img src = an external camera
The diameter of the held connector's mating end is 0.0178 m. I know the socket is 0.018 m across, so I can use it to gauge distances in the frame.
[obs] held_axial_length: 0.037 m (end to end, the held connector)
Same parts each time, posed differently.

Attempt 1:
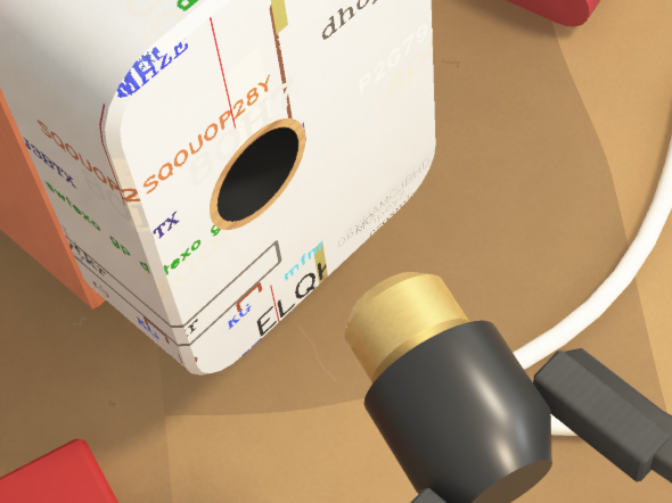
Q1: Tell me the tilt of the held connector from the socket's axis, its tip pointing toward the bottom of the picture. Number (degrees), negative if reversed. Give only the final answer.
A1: -17

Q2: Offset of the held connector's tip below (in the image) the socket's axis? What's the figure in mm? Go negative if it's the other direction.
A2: +3

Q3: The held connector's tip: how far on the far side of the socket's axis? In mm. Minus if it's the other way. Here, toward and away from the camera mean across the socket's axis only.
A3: +7

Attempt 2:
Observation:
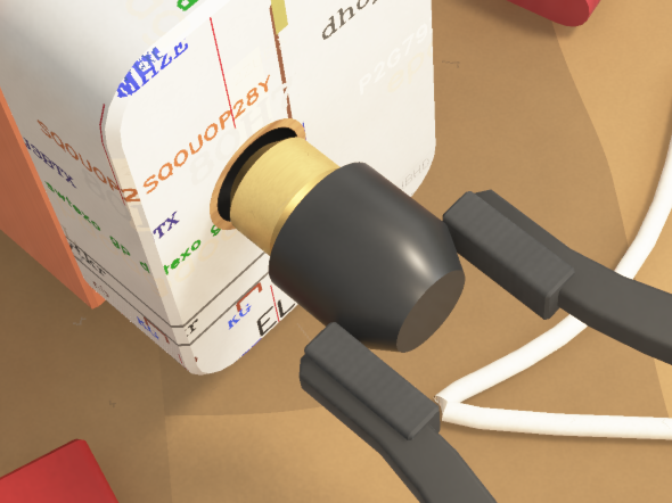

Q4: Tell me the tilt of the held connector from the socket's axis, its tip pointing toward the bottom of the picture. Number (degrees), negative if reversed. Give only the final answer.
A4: 0

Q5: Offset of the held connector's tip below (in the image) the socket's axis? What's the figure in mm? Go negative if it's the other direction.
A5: 0

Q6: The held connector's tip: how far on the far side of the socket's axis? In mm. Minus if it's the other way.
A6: 0
